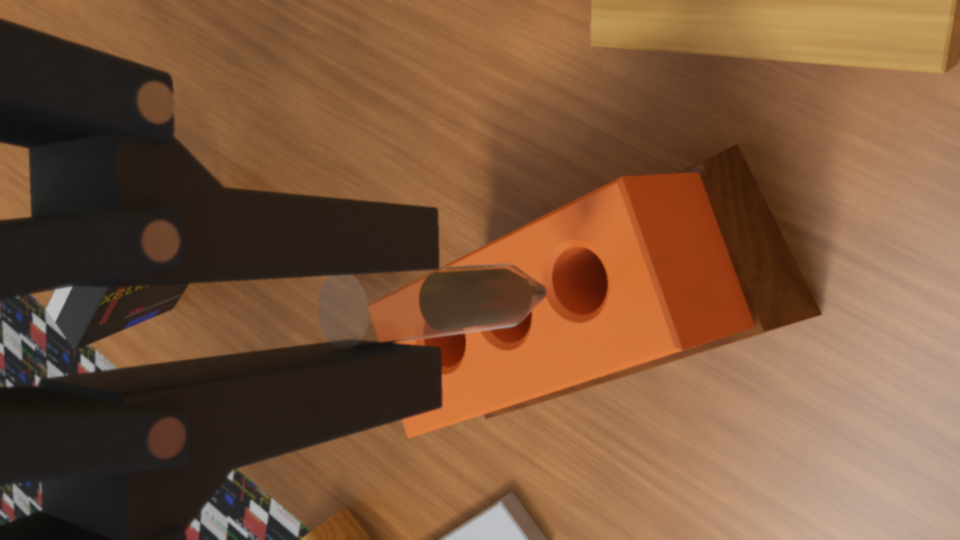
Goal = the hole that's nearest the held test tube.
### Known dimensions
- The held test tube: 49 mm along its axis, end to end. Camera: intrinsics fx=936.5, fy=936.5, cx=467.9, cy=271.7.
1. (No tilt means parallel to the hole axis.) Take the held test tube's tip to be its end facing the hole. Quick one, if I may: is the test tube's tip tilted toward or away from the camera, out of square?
Away
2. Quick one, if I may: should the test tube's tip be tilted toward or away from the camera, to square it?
Toward
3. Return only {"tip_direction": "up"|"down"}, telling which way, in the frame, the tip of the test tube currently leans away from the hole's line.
{"tip_direction": "down"}
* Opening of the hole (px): (575, 281)
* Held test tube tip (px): (540, 292)
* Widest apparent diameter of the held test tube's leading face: 15 px
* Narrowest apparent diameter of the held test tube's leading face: 12 px
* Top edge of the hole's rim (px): (568, 247)
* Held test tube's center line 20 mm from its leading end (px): (470, 298)
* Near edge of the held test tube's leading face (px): (546, 290)
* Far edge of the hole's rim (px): (548, 286)
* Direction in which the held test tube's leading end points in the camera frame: [0.66, -0.04, 0.75]
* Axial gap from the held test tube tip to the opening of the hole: 11.0 mm
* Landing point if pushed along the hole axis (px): (575, 285)
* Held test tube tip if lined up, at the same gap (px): (539, 288)
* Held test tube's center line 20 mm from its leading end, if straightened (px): (467, 305)
